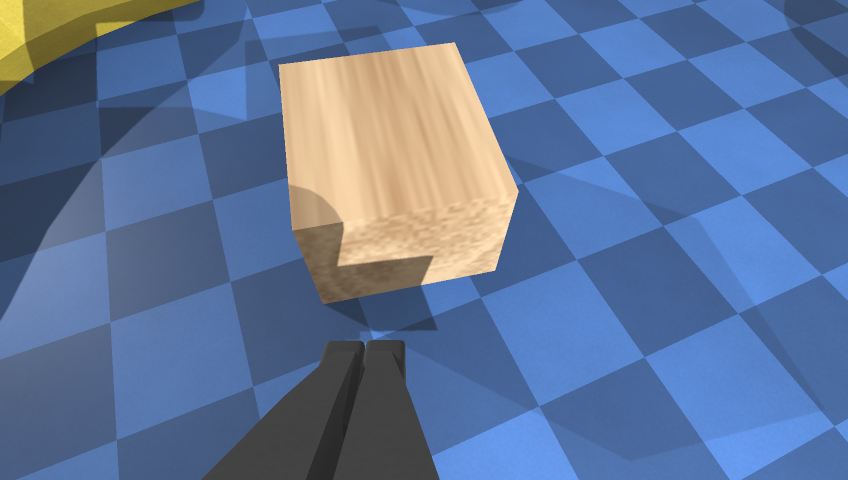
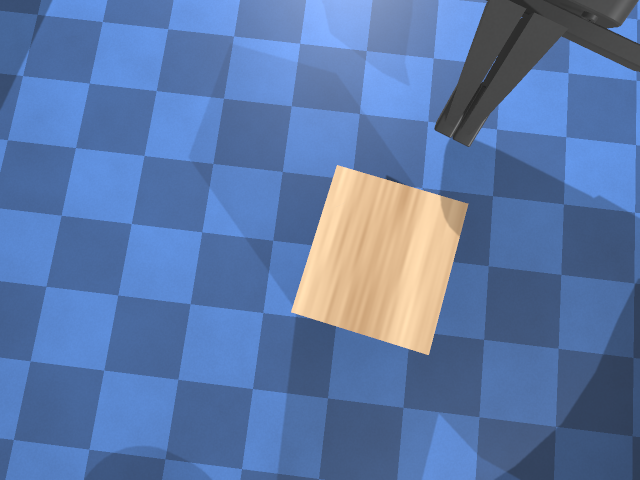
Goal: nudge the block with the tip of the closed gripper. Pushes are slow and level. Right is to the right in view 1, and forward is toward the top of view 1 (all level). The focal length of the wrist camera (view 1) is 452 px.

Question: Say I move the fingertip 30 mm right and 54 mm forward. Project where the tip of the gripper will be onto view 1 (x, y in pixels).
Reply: (489, 178)

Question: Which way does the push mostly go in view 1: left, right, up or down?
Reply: up

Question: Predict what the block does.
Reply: It slides, and turns counterclockwise by about 30° (seen from above).

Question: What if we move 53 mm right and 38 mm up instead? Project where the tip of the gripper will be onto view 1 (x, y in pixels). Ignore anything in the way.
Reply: (727, 302)

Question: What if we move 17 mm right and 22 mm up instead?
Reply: (455, 341)
